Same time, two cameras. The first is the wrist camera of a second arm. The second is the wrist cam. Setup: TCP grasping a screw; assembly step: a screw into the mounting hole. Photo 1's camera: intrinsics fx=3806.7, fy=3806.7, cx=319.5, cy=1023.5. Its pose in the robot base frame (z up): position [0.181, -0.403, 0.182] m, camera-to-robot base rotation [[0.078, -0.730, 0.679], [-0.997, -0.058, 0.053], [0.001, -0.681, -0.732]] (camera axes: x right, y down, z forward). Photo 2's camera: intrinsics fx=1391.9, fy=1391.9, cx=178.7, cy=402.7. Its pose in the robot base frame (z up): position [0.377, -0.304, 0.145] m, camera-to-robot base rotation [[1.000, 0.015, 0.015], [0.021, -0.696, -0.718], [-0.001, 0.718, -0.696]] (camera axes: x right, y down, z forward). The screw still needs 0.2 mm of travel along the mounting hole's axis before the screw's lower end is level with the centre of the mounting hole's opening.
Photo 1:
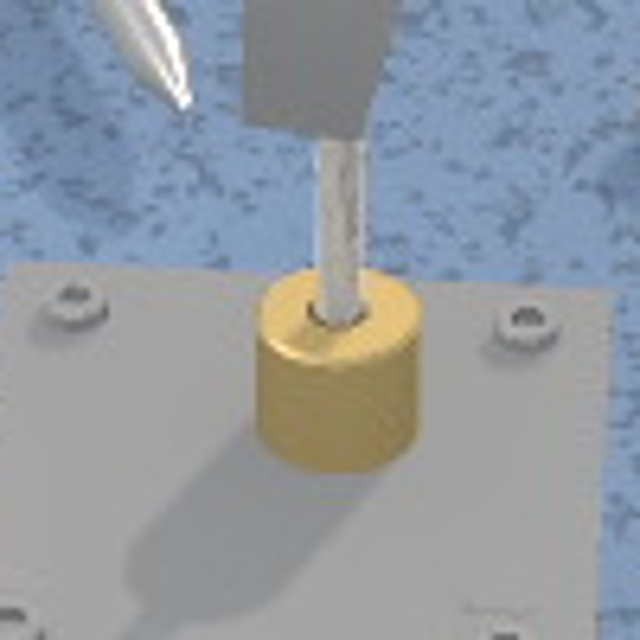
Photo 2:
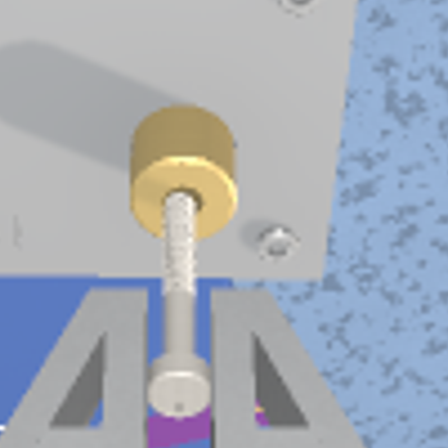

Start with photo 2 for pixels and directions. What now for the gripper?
It's lined up and straight, so guide it straight in.

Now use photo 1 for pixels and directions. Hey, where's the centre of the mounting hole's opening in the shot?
[337, 310]

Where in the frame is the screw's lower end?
[337, 311]

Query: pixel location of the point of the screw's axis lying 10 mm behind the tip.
[338, 179]

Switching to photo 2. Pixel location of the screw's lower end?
[179, 203]

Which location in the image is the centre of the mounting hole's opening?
[182, 202]

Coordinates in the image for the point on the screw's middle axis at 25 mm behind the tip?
[179, 383]

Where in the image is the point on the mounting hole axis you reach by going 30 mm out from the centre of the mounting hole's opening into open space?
[183, 424]

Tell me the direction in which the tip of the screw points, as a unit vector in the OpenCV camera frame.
[0.00, -0.72, 0.70]

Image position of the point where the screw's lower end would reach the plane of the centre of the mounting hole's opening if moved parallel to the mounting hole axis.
[179, 202]

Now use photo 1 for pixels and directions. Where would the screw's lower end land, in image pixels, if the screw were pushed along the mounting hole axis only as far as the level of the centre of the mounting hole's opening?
[337, 313]

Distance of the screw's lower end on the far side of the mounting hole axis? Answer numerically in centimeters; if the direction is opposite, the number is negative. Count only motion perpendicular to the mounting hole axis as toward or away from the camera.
0.0
